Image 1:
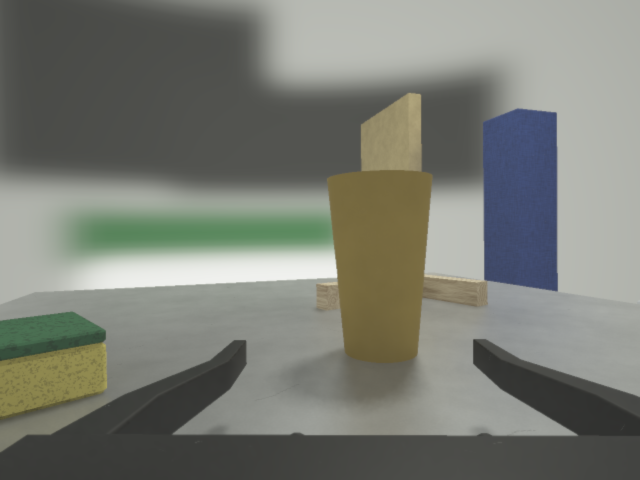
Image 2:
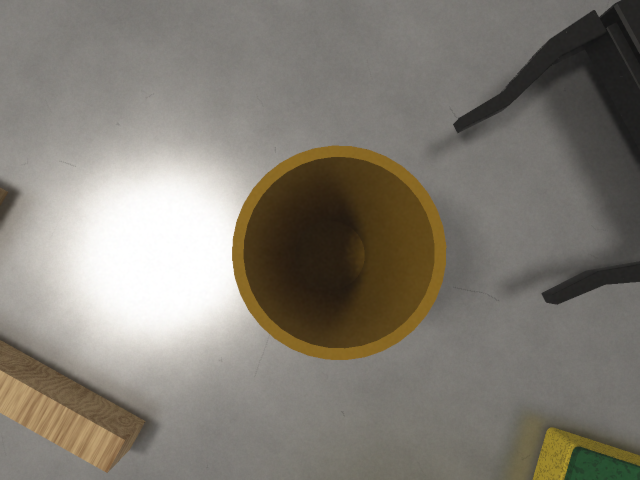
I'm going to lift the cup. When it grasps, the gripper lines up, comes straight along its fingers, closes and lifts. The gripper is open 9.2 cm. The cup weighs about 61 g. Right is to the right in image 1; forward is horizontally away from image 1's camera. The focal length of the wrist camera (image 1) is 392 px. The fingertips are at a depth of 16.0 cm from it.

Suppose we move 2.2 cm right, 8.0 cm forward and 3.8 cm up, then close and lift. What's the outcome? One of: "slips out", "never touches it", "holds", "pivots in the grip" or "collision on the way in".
holds
